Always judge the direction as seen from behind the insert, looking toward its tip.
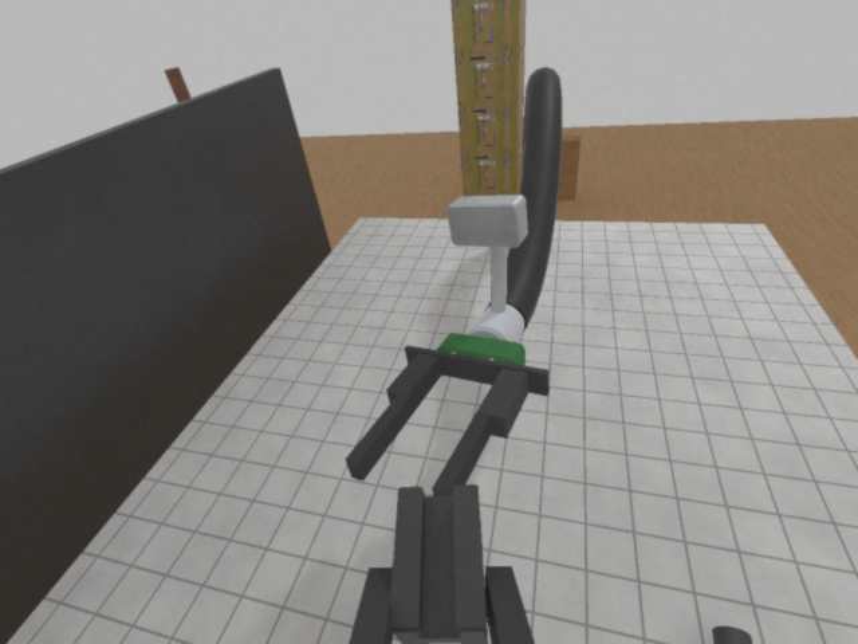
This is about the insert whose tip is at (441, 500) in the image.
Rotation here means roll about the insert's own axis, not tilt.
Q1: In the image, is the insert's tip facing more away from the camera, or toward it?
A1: Away
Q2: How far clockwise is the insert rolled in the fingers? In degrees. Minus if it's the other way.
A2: -5
